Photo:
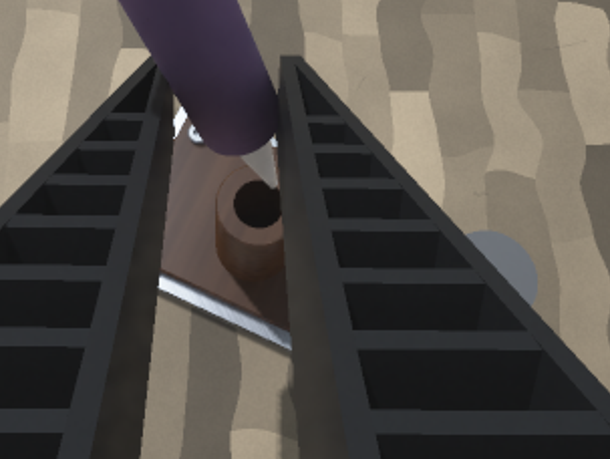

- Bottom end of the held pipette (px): [273, 183]
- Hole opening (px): [258, 203]
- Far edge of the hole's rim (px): [262, 180]
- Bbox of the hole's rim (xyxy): [233, 180, 284, 228]
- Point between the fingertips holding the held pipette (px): [226, 96]
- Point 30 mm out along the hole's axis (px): [265, 150]
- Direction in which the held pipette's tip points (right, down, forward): [0.25, 0.56, 0.79]
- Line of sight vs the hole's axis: 19 degrees
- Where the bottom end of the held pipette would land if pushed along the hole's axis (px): [269, 206]
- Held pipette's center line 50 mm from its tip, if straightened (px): [292, 66]

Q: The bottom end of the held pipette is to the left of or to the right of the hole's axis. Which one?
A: Right

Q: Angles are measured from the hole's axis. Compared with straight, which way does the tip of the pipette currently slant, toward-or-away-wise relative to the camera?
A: Toward the camera

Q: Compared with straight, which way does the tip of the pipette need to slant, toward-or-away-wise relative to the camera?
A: Away from the camera

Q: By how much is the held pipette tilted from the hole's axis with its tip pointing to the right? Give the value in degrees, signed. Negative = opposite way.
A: +18

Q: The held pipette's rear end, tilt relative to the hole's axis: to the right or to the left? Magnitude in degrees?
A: Left, 18 degrees
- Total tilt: 18 degrees
